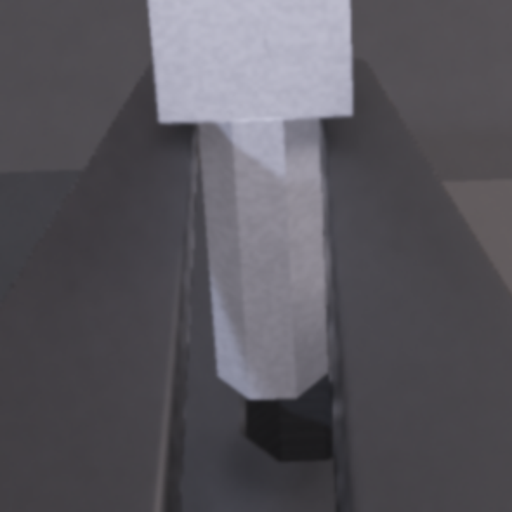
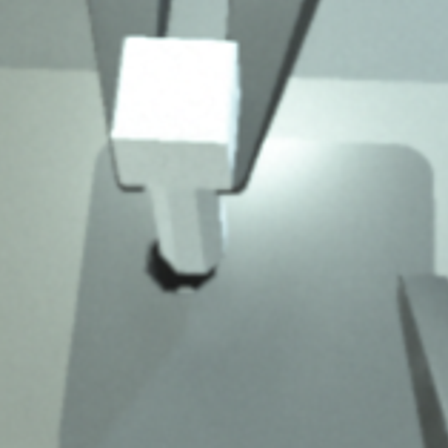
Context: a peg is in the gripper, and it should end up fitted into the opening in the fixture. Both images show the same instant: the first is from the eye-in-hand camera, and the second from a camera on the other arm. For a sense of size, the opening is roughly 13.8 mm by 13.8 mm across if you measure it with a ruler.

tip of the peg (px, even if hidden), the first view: (273, 361)
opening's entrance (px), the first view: (301, 411)
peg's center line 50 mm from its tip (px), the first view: (252, 7)
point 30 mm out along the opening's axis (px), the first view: (294, 219)
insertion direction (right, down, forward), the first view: [0.04, 0.89, 0.46]
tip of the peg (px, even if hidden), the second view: (194, 244)
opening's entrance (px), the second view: (181, 260)
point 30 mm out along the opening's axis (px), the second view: (170, 191)
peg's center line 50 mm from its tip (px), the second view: (178, 118)
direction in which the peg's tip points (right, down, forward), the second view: [0.07, 0.54, 0.84]
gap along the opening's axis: 8.1 mm
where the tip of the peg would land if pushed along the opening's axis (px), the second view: (197, 262)
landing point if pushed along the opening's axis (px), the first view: (275, 410)

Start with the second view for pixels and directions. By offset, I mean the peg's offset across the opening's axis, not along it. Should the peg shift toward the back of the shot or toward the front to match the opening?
Toward the back

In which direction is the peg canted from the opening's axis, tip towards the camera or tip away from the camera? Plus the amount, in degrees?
away, 1°

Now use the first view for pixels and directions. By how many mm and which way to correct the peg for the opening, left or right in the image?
3.2 mm right

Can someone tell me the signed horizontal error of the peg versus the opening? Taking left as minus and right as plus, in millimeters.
-3.2 mm
